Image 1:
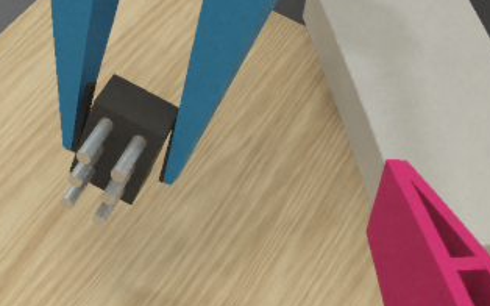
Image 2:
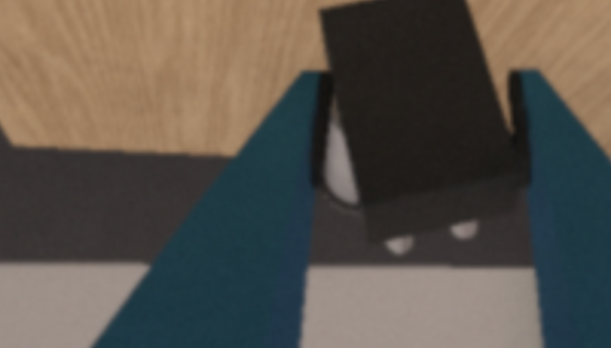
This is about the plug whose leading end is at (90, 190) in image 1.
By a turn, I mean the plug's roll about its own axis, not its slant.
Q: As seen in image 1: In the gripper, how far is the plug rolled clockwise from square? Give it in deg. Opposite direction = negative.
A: 14
